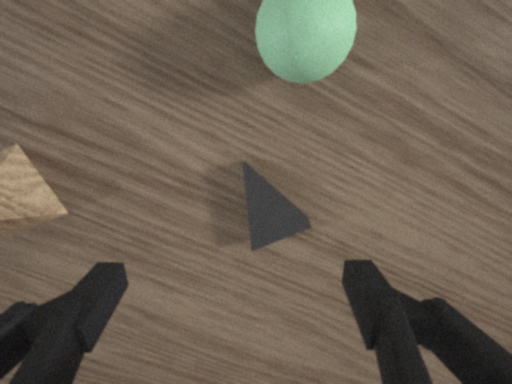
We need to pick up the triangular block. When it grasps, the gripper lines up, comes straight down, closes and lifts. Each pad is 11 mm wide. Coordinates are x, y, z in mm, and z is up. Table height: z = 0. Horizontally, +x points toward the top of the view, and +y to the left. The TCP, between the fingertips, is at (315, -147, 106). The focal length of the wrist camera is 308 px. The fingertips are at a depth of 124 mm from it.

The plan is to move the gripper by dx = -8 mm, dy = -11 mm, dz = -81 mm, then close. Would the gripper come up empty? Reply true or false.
true

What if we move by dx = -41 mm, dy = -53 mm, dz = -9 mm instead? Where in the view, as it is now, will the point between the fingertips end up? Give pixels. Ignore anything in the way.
(346, 329)

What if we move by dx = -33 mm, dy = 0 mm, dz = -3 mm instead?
(236, 327)
